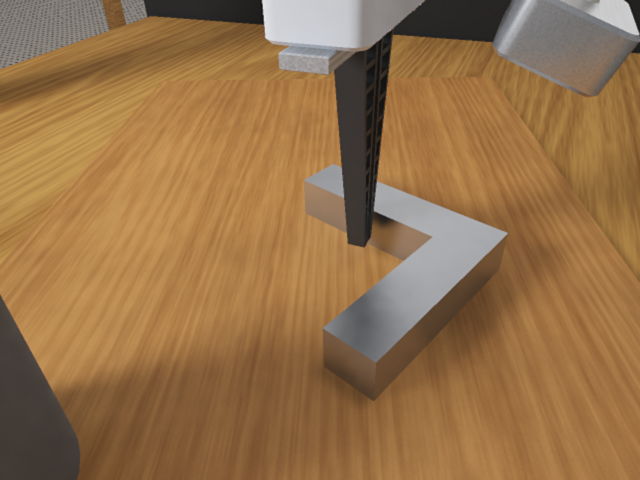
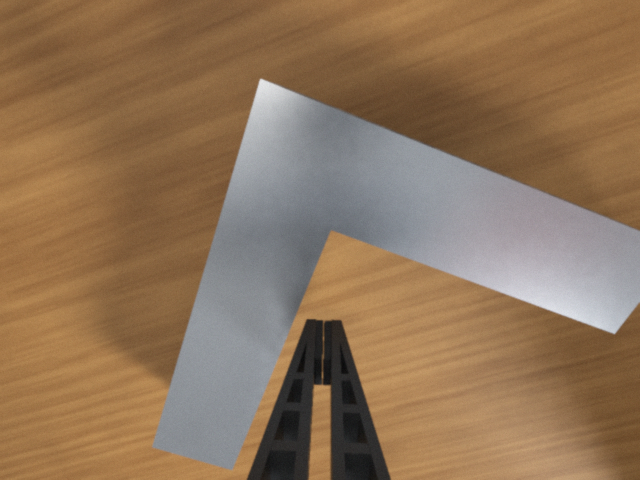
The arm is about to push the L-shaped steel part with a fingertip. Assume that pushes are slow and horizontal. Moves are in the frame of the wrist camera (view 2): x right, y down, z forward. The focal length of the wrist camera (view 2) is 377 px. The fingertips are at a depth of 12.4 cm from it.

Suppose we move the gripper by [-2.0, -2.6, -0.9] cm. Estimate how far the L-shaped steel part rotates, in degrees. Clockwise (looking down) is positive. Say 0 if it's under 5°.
20
